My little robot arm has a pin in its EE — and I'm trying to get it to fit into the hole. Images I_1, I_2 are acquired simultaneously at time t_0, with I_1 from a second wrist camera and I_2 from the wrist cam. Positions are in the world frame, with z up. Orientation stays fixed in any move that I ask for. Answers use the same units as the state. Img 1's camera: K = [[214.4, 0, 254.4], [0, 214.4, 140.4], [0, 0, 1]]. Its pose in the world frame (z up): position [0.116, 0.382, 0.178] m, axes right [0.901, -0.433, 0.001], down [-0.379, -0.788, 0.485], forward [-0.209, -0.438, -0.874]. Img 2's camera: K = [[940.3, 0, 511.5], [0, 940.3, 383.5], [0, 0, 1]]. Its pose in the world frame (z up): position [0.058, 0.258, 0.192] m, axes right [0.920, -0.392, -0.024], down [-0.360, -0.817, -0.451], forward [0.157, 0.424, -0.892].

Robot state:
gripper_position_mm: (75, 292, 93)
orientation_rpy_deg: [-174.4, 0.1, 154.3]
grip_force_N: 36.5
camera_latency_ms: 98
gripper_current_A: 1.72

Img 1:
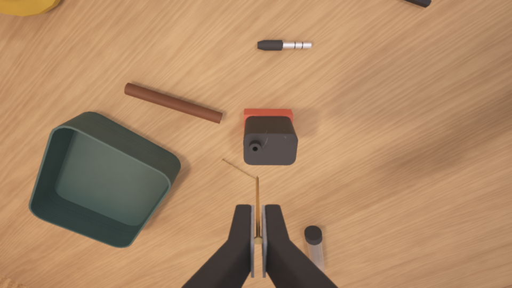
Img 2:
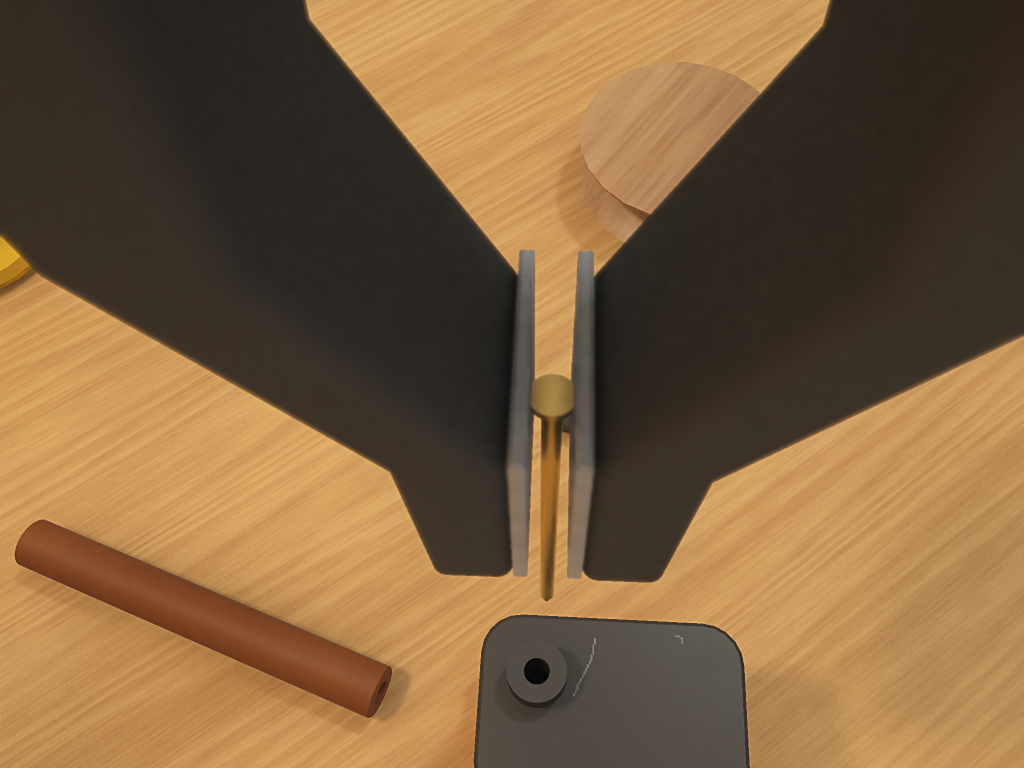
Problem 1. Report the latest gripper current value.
1.72 A
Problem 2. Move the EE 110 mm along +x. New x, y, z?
(185, 292, 93)
